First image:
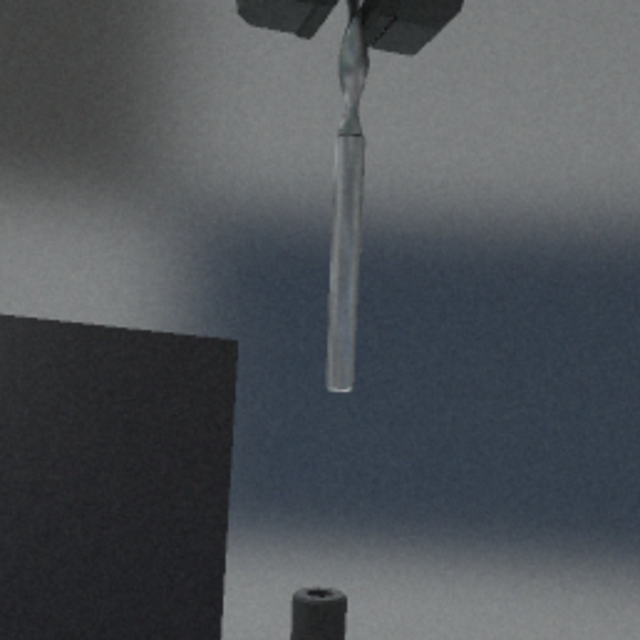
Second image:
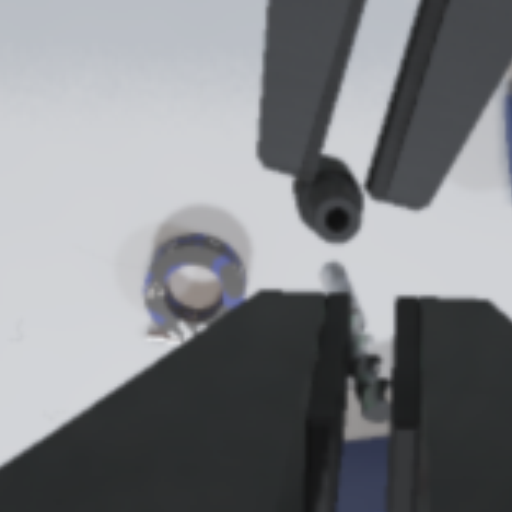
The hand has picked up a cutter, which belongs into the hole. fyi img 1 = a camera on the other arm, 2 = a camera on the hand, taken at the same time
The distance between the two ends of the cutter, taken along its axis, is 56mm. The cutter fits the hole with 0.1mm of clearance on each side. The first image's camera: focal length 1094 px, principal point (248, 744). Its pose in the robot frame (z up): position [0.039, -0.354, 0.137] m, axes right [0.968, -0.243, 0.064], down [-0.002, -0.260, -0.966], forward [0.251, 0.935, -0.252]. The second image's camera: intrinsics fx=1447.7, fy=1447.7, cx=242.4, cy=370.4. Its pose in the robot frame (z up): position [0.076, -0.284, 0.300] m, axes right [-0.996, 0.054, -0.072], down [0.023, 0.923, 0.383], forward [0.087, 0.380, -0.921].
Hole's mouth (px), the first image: (320, 593)
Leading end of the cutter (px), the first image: (339, 390)
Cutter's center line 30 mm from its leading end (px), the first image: (353, 79)
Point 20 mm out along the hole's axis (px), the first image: (328, 416)
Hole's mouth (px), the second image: (337, 220)
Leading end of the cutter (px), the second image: (332, 274)
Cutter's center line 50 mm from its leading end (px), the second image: (375, 393)
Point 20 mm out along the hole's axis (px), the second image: (347, 246)
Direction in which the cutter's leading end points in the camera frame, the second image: [-0.01, -0.25, 0.97]
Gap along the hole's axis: 22.5 mm
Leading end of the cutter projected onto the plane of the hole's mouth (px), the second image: (322, 241)
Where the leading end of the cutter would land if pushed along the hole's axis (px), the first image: (329, 587)
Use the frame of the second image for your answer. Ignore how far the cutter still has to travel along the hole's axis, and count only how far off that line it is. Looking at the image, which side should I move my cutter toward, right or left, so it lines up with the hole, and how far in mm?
Right, 1.8 mm
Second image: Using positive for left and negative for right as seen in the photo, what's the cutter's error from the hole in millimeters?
+1.8 mm
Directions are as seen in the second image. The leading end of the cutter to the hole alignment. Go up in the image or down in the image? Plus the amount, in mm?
Up, 2.7 mm
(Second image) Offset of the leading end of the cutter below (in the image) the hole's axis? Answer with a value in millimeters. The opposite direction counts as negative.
+2.7
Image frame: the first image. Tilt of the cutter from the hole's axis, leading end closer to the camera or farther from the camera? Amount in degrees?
0 degrees
